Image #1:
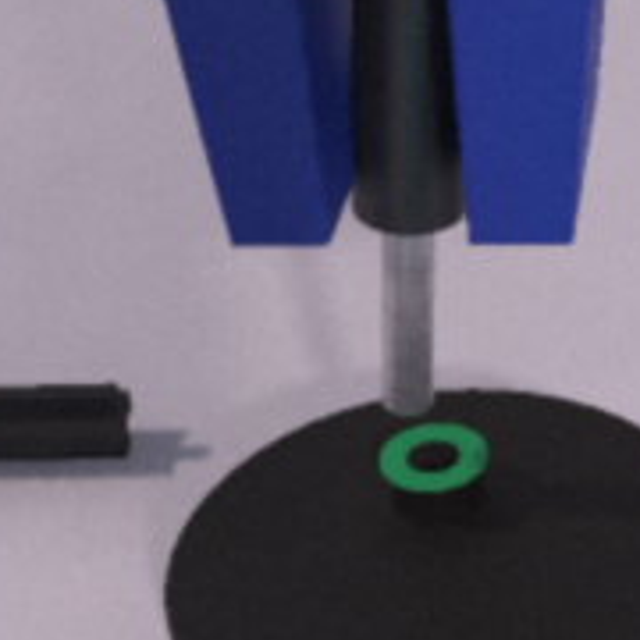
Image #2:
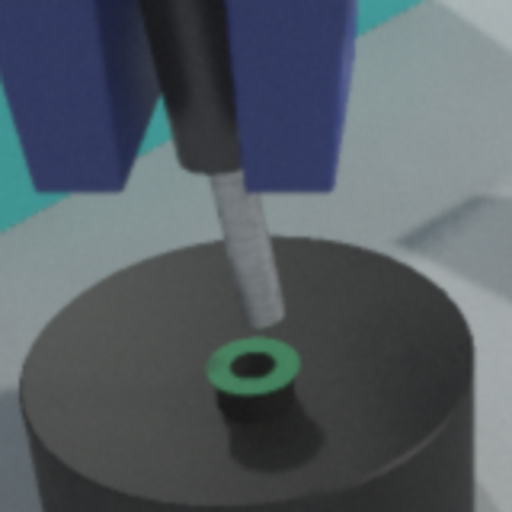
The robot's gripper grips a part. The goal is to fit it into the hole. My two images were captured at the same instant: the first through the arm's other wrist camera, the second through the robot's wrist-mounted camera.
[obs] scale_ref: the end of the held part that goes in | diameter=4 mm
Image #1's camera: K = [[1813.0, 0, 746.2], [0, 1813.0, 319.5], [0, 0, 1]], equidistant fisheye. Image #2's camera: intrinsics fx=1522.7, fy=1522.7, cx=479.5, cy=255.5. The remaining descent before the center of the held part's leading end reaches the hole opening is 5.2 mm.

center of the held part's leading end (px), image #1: (407, 405)
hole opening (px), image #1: (433, 457)
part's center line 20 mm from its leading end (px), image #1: (409, 182)
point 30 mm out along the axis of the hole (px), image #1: (394, 119)
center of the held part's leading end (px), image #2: (265, 320)
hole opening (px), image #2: (253, 365)
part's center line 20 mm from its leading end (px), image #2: (221, 129)
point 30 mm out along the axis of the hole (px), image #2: (223, 78)
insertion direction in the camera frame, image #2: [0.00, 0.84, 0.55]
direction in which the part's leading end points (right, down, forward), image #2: [0.11, 0.83, 0.54]
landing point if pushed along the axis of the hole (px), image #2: (269, 364)
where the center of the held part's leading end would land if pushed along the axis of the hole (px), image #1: (414, 458)
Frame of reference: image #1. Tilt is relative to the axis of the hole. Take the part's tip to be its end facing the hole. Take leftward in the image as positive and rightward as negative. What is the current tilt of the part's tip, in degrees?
6°
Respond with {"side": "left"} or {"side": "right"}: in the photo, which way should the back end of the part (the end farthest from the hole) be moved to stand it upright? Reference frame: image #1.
{"side": "left"}
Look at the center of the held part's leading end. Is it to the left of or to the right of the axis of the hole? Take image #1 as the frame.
left
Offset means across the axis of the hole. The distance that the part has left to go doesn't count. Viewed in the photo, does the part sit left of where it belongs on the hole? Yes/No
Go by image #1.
Yes
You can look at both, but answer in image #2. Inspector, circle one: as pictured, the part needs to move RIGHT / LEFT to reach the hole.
Left
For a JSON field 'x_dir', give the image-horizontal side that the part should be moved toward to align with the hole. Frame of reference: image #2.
left
